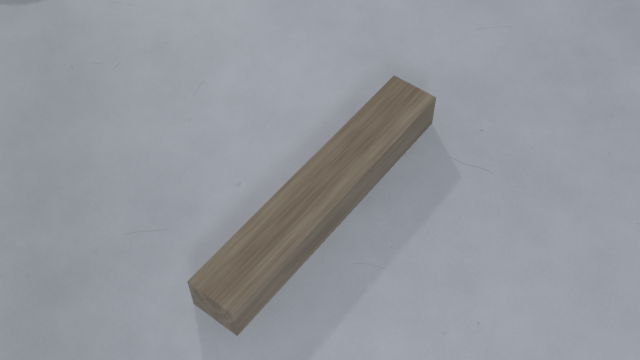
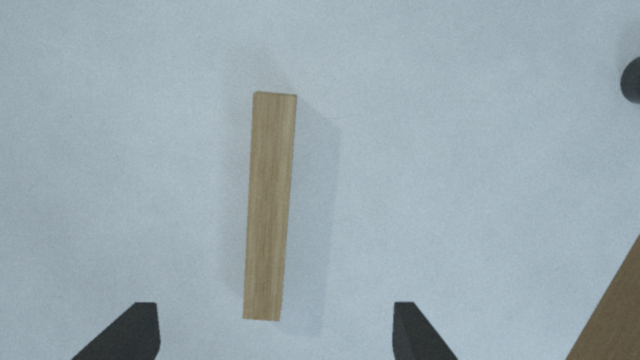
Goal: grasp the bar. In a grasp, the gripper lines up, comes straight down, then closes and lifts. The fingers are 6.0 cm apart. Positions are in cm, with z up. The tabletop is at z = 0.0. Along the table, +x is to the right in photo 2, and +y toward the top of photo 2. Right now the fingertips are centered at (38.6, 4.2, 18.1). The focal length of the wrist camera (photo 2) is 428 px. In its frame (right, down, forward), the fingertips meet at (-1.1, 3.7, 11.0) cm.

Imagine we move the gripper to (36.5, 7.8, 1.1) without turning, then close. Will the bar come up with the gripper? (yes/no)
yes
